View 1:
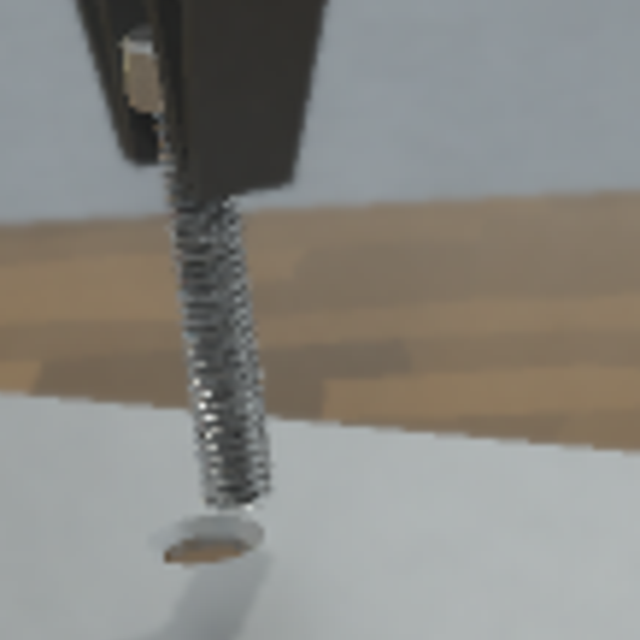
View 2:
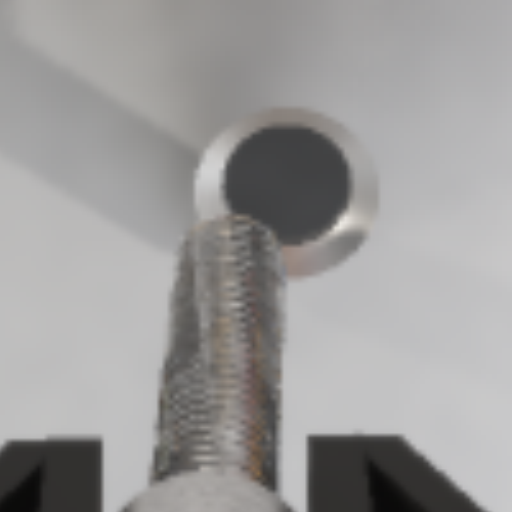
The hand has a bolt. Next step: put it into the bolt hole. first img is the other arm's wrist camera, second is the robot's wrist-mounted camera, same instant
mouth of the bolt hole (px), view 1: (205, 539)
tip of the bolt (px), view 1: (239, 498)
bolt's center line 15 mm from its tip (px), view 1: (217, 324)
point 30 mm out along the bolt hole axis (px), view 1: (168, 184)
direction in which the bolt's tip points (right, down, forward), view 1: [0.09, 0.94, 0.32]
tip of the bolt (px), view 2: (230, 264)
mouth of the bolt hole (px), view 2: (287, 194)
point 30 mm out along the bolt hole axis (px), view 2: (295, 461)
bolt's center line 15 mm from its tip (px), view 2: (221, 385)
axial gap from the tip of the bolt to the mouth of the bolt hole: 4.1 mm
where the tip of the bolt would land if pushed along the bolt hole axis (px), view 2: (230, 232)
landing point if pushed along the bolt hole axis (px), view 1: (244, 545)
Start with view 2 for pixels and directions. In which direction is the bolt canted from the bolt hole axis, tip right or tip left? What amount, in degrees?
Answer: 1 degree right
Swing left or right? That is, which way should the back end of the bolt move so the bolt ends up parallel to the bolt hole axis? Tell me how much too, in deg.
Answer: 1 degree right
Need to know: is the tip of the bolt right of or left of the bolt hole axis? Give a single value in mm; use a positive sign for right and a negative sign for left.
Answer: -3.1
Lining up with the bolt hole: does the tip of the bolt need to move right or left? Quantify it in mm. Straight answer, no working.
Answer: 3.1 mm right
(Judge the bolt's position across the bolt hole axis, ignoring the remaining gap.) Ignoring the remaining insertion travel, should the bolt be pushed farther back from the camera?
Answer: No.
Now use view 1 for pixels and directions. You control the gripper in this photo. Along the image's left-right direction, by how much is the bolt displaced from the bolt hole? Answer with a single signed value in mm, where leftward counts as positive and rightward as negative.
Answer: -3.1 mm
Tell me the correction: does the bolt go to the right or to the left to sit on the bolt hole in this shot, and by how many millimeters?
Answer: To the left, 3.1 millimeters
